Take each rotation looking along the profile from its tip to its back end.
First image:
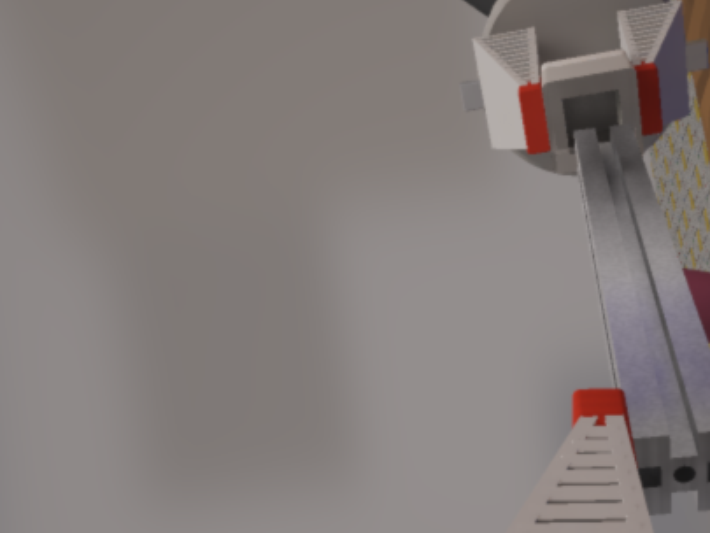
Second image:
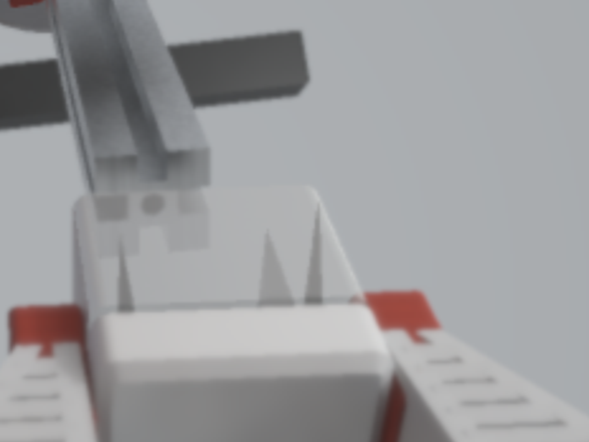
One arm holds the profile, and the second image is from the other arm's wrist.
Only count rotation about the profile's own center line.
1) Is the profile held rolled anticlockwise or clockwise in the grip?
clockwise

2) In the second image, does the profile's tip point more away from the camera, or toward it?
toward

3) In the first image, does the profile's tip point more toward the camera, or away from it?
away

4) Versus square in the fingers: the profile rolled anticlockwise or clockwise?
clockwise
